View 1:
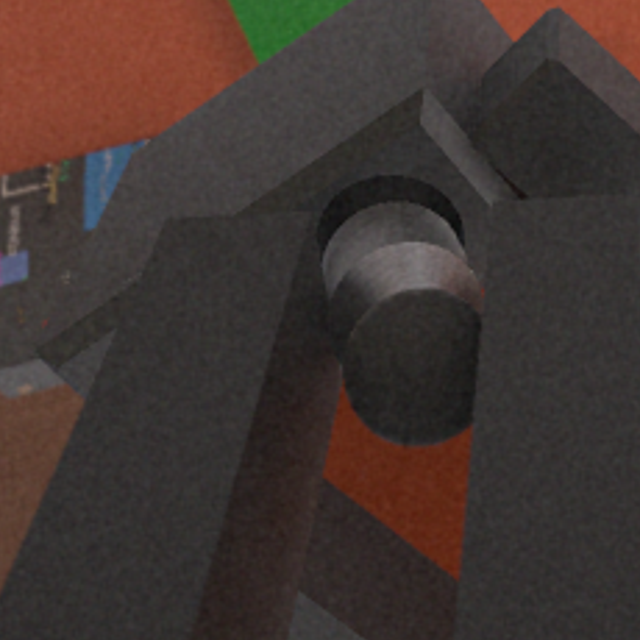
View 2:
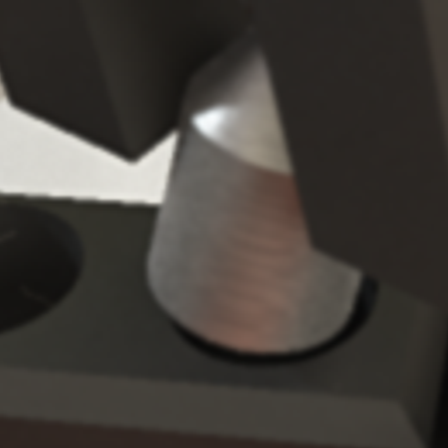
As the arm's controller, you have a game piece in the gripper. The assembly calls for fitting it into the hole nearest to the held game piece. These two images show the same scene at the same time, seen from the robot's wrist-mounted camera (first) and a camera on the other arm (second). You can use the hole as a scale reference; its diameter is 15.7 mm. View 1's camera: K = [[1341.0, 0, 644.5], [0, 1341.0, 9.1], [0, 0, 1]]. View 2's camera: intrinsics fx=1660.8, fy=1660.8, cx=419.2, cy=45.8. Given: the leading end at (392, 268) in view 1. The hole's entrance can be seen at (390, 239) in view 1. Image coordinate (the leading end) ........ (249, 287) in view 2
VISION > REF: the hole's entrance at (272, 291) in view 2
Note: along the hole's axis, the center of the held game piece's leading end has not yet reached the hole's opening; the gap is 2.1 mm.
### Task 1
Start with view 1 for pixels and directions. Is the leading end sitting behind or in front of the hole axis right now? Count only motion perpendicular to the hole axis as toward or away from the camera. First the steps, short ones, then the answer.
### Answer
View 1: leading end at (392, 268), hole at (390, 239)
View 2: leading end at (249, 287), hole at (272, 291)
Let g be the gap along the axis, d the offset away from view 1's camera, and s the offset to the right in view 1
s ≈ 0.5 mm
In view 1 it looks 3.0 mm out along the axis: 0.51 g + 0.86 d = 3.0
In view 2 it looks 0.5 mm out along the axis: 0.75 g - 0.35 d - 0.56 s = 0.5
Solving: g = 2.1 mm, d = 2.2 mm
Final answer: Behind
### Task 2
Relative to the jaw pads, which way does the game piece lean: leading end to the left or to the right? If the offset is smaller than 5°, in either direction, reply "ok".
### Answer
Left
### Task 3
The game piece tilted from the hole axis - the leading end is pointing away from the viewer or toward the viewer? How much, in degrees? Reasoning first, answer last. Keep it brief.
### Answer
Leading end at (392, 268)
30 mm back along its center line: (424, 377)
If it were straight, that would be at (374, 457)
The difference has a component of 73.7 px toward the viewer
At about 9.66 px/mm, that's 73.7 / 9.66 = 7.6 mm
Its rear end leans asin(7.6 / 30) = 15° that way, so its leading end points away from the viewer
Final answer: 15° away
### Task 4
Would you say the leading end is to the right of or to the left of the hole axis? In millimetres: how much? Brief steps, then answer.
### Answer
Leading end at (392, 268), hole at (390, 239)
Gap along the axis ≈ 2.1 mm
Pushed straight in, it lands at (393, 258)
Its miss has a component of 4.8 px to the right
Scale that way ≈ 9.41 px/mm
Offset = 4.8 / 9.41 = 0.5 mm
Final answer: 0.5 mm right
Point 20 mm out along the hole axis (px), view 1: (379, 350)
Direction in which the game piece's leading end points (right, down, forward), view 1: [-0.27, -0.12, 0.96]
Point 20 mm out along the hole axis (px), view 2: (252, 68)
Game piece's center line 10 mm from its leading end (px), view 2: (278, 175)
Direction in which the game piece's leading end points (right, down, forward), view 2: [-0.25, 0.84, 0.47]
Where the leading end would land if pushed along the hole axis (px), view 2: (251, 308)
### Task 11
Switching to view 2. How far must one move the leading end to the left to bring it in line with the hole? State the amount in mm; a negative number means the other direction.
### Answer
-1.6
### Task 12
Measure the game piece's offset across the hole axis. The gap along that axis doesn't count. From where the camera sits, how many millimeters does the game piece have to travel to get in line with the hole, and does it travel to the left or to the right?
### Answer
1.6 mm, to the right
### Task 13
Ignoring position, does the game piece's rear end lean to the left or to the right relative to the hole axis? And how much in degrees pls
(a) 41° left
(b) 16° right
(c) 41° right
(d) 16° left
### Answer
b
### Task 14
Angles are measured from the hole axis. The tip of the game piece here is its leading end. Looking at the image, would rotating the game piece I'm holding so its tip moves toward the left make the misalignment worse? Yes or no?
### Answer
Yes
